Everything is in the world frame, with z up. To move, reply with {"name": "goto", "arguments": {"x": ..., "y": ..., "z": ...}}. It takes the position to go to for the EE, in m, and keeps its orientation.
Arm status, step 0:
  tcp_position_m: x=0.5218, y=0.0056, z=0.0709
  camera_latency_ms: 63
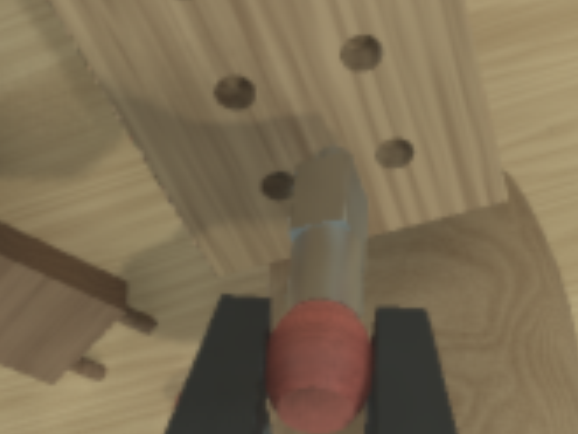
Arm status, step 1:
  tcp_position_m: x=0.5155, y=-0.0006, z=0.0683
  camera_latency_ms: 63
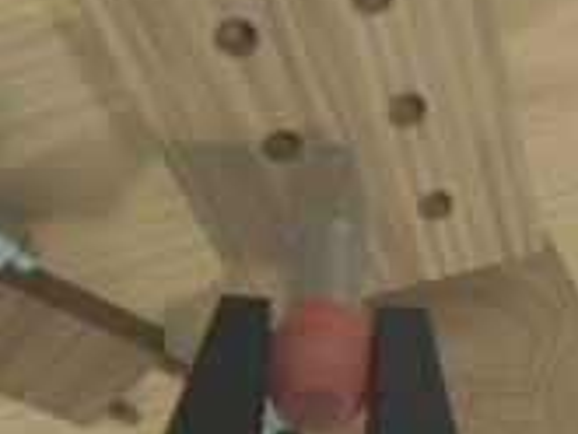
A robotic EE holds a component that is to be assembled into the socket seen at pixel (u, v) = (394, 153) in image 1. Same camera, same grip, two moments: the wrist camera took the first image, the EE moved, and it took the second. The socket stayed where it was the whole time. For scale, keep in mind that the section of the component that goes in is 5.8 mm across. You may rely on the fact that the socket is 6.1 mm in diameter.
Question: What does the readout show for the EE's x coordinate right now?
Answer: 0.5155
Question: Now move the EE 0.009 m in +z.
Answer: {"name": "goto", "arguments": {"x": 0.5155, "y": -0.0006, "z": 0.0773}}
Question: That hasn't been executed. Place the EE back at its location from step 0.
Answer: {"name": "goto", "arguments": {"x": 0.5218, "y": 0.0056, "z": 0.0709}}
